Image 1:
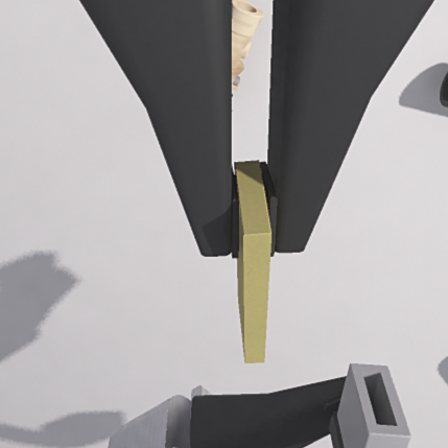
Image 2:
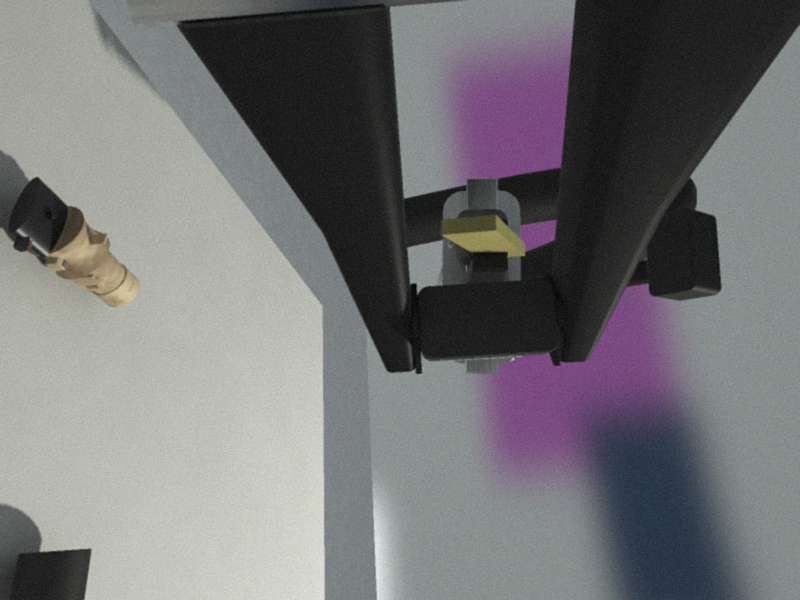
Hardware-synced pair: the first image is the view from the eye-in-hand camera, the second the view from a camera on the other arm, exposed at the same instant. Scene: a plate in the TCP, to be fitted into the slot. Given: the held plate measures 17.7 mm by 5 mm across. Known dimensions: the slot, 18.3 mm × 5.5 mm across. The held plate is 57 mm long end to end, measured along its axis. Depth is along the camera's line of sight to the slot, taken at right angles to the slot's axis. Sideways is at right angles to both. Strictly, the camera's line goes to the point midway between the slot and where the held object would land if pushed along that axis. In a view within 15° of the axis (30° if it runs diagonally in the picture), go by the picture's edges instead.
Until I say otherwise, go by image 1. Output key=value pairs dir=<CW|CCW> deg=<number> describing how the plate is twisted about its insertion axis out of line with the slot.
dir=CCW deg=4

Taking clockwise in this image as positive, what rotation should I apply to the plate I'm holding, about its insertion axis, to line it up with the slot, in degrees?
+4°

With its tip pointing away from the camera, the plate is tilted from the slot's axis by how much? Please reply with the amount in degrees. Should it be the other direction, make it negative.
+20

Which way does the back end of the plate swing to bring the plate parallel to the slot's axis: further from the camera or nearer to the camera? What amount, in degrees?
20 deg further
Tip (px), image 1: (250, 330)
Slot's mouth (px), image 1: (378, 397)
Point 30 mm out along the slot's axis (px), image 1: (401, 319)
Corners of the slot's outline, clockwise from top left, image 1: (361, 370), (380, 372), (397, 426), (376, 424)
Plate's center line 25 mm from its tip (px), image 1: (251, 282)
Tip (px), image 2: (468, 224)
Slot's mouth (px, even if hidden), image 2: (474, 336)
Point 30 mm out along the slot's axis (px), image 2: (465, 348)
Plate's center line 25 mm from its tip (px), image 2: (486, 238)
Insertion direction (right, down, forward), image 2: [-0.05, -0.18, -0.98]
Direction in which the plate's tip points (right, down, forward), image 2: [-0.37, -0.06, -0.93]
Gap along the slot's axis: 26.1 mm
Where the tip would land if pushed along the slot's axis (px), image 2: (475, 193)
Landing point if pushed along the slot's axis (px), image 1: (243, 397)

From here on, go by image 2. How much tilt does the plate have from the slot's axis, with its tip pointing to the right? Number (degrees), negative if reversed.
-16

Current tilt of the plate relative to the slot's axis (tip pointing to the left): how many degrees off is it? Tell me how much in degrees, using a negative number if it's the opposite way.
+16
